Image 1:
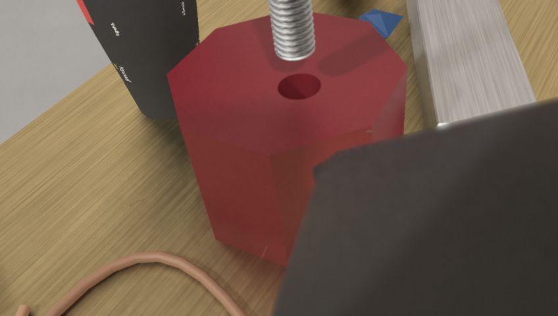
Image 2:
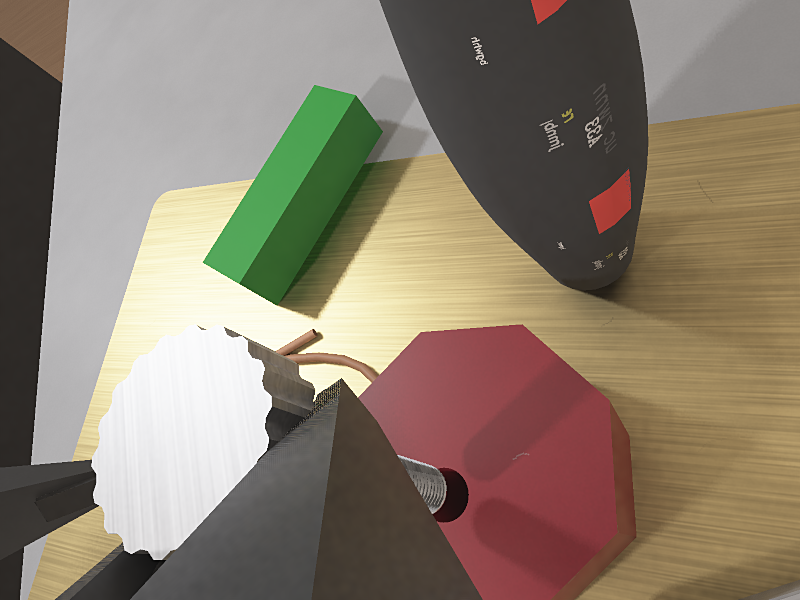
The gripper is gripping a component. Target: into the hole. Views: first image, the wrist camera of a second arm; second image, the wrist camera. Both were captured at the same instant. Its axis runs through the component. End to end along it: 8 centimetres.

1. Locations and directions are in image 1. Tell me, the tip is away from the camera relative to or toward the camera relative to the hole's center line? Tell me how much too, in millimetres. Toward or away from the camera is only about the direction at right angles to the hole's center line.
0.0 mm
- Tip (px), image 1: (295, 50)
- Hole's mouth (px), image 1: (299, 86)
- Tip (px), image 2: (424, 490)
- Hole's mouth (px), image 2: (443, 494)
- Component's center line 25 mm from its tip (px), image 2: (376, 479)
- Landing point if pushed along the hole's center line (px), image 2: (443, 494)
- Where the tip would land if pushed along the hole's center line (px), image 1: (299, 86)
